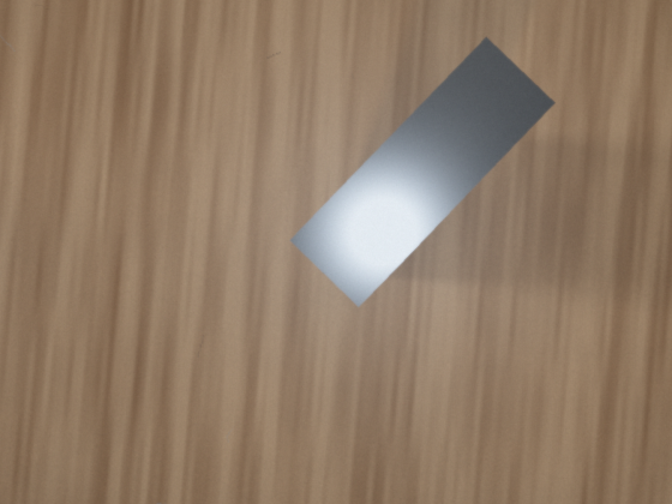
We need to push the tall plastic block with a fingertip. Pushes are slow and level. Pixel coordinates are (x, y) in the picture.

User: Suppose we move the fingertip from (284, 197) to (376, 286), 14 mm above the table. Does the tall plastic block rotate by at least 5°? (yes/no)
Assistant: yes
